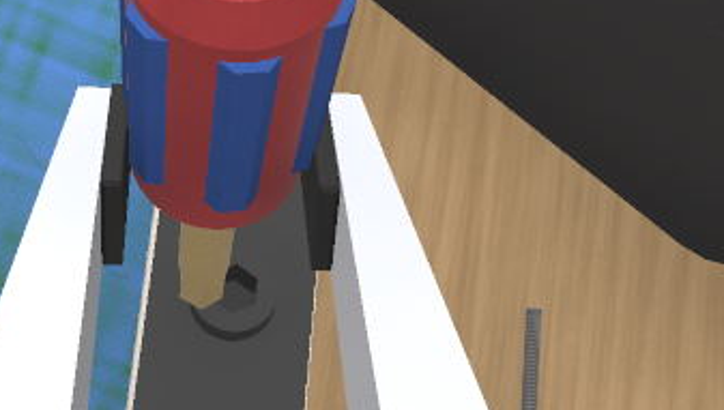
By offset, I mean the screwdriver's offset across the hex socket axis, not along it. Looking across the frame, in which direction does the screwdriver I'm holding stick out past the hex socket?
To the left.
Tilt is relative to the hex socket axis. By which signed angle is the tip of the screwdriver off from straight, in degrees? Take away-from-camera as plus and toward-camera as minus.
-5°
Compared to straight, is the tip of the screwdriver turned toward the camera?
Yes
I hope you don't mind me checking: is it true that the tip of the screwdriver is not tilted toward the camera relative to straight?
No
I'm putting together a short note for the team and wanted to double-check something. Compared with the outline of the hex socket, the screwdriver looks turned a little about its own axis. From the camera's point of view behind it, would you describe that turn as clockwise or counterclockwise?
Counterclockwise
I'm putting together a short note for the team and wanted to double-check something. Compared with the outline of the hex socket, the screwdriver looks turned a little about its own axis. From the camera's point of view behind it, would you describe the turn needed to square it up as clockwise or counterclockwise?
Clockwise
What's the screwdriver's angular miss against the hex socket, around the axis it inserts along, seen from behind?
6 degrees counterclockwise
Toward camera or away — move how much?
1 mm away from the camera.
